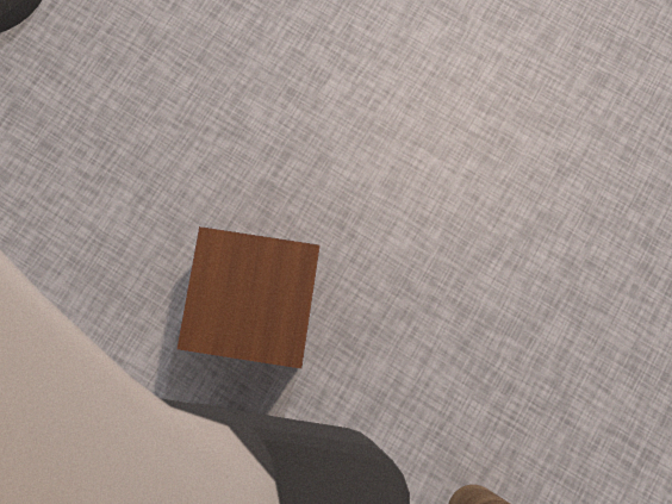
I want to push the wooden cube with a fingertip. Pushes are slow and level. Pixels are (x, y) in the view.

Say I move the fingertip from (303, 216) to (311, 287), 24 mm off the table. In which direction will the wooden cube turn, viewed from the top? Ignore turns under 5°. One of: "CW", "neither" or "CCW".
CW
